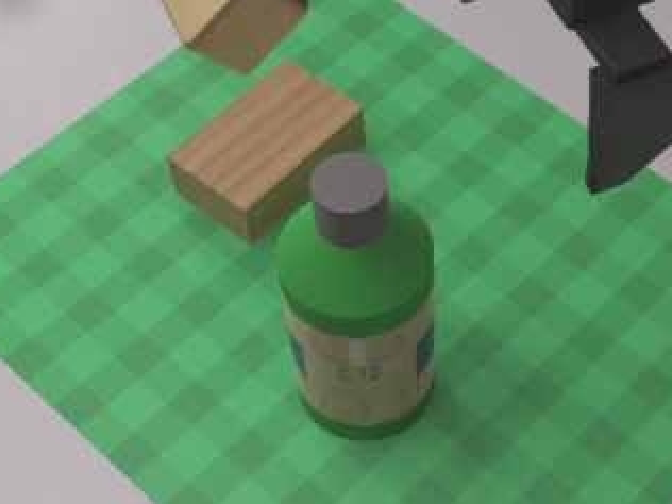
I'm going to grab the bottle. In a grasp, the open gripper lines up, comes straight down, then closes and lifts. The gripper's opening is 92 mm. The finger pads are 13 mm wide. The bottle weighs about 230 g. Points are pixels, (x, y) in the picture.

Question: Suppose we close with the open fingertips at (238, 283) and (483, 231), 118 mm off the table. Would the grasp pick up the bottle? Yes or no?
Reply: No
